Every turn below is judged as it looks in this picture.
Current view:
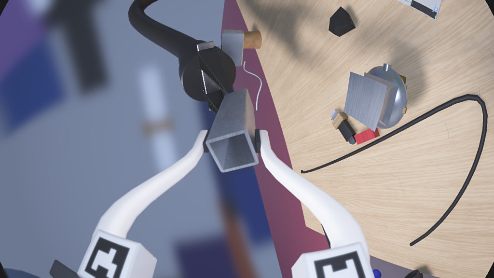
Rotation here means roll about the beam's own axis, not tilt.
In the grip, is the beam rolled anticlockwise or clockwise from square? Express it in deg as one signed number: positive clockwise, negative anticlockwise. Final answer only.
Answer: -18
